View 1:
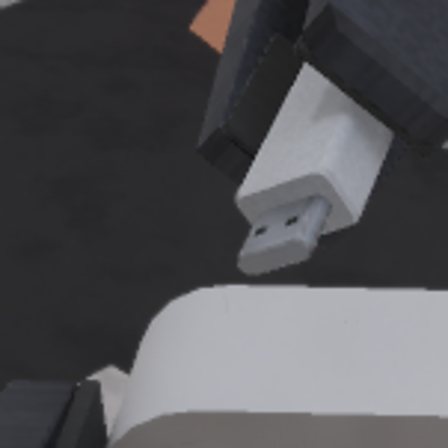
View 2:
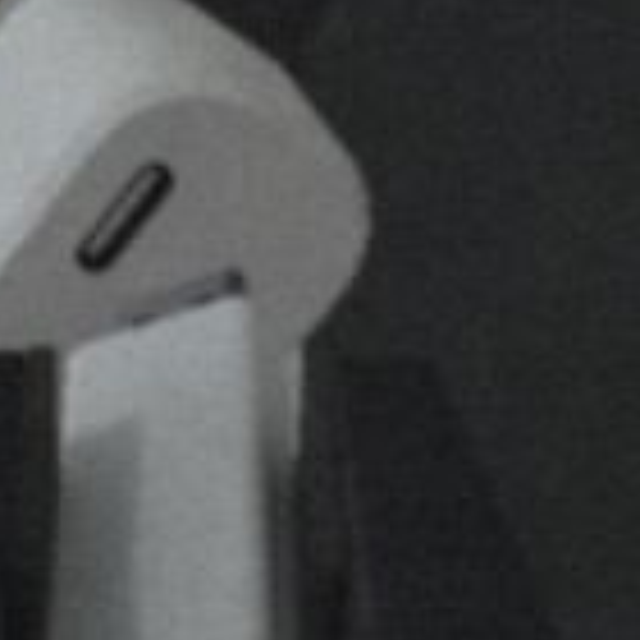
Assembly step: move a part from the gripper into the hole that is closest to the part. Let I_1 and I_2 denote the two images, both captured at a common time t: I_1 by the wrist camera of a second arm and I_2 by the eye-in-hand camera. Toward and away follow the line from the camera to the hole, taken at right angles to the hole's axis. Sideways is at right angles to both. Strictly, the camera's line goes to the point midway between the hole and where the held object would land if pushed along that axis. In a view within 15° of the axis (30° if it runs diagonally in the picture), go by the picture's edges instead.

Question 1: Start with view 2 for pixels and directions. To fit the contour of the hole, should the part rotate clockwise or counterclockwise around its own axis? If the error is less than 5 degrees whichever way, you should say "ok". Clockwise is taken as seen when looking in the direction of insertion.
counterclockwise

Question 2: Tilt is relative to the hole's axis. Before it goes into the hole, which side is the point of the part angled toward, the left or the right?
It's angled toward the right.

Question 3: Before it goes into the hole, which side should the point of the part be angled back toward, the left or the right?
It should be angled back toward the left.

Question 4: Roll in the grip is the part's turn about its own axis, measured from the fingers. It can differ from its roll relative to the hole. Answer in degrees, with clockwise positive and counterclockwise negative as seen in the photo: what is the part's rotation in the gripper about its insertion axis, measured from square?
-22°

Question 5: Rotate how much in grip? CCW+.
-22°

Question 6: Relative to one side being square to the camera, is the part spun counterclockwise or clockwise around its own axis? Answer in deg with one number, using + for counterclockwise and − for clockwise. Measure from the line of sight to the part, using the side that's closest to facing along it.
22

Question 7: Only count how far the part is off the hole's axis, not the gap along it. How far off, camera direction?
1 mm too close to the camera.

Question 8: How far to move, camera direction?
1 mm away from the camera.
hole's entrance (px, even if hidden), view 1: (269, 339)
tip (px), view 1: (273, 258)
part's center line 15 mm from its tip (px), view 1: (318, 161)
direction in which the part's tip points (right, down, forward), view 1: [-0.21, 0.73, -0.65]
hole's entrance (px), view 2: (125, 218)
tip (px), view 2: (181, 299)
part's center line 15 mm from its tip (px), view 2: (178, 452)
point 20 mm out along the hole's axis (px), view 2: (220, 385)
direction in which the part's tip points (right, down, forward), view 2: [0.00, -0.59, 0.80]
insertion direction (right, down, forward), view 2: [-0.30, -0.55, 0.78]
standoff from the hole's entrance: 13 mm
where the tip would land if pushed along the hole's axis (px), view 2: (123, 199)
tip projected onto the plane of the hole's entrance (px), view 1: (257, 330)

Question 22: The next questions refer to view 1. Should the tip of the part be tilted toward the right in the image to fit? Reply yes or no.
yes

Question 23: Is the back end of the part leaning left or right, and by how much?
Right, 9°
